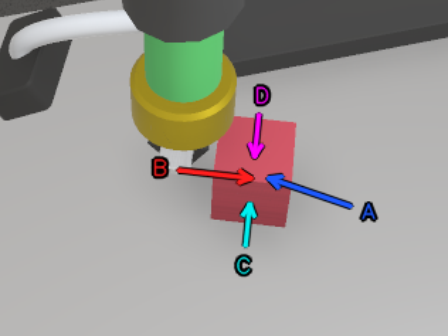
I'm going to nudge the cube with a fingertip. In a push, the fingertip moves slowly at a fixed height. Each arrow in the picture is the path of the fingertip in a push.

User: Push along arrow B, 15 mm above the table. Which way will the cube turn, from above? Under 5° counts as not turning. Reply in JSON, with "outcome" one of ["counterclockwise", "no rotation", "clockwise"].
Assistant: {"outcome": "no rotation"}
